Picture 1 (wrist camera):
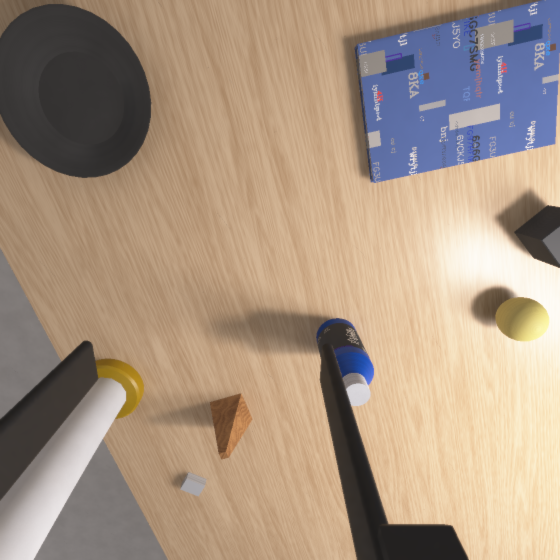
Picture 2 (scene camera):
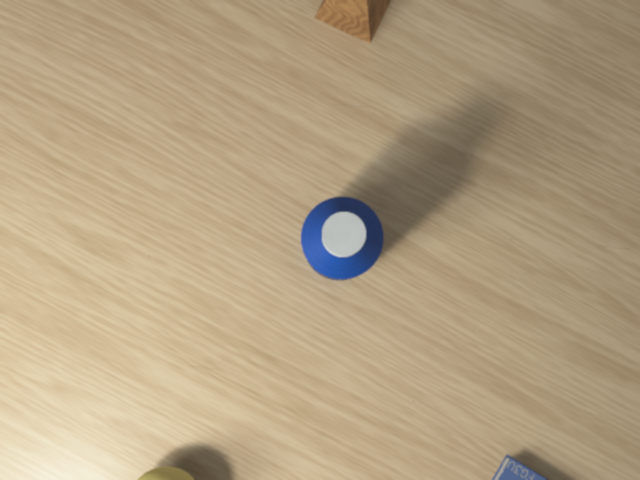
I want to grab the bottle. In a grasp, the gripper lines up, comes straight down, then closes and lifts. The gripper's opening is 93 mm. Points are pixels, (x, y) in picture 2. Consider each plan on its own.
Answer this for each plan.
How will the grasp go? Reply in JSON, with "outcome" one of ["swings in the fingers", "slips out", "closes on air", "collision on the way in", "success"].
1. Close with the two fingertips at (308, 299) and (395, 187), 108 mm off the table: {"outcome": "success"}
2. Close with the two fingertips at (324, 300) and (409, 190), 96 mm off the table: {"outcome": "slips out"}
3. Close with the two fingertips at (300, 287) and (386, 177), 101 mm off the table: {"outcome": "success"}
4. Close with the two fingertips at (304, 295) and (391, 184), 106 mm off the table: {"outcome": "success"}
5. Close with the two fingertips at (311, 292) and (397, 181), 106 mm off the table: {"outcome": "success"}
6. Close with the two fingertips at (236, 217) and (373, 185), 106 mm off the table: {"outcome": "closes on air"}
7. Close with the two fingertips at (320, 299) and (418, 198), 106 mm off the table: {"outcome": "slips out"}
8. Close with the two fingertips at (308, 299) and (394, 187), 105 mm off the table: {"outcome": "success"}
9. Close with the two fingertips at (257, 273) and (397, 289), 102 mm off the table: {"outcome": "closes on air"}
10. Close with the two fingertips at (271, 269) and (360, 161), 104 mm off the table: {"outcome": "slips out"}
